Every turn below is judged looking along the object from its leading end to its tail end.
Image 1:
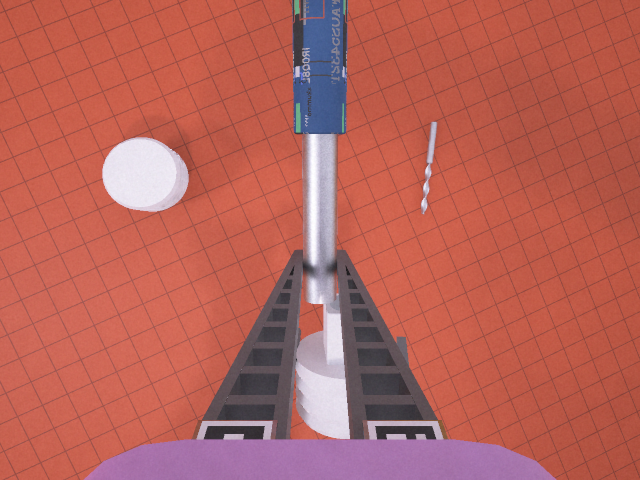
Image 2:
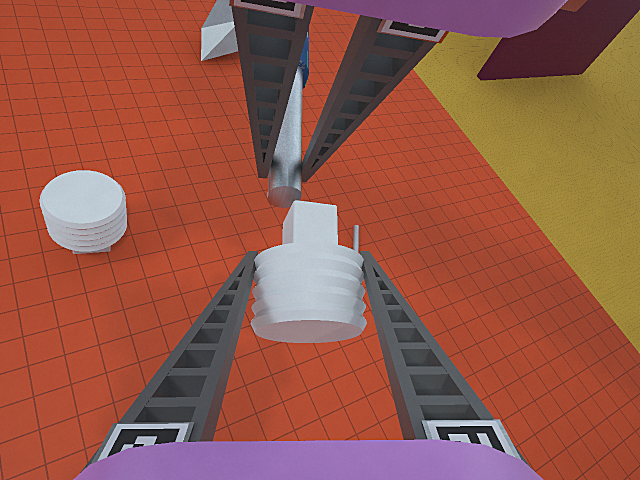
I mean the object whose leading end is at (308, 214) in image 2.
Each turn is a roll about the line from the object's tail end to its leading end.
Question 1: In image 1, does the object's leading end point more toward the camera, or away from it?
Toward

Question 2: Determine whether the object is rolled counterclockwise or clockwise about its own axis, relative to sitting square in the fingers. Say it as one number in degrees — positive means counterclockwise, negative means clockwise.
15

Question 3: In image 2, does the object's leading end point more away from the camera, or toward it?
Away

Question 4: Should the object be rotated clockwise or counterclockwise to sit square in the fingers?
Clockwise
